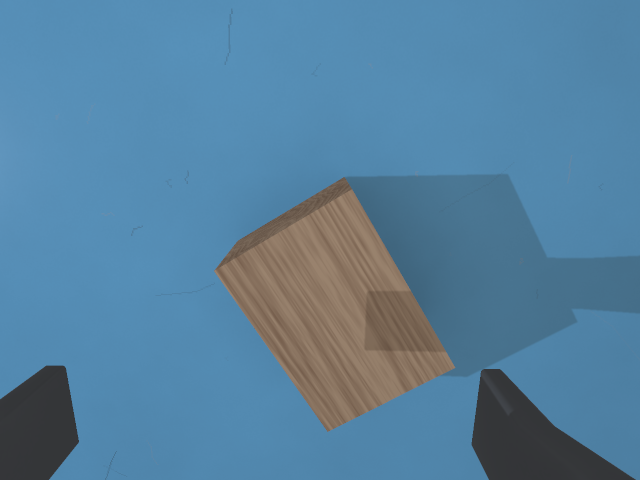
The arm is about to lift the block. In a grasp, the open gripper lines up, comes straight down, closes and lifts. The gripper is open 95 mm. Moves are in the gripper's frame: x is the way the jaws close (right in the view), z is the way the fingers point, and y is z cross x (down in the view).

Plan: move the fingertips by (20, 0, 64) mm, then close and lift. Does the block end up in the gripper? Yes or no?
Yes

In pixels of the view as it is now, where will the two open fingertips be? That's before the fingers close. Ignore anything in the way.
(223, 299) and (464, 301)

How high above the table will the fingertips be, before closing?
22 mm
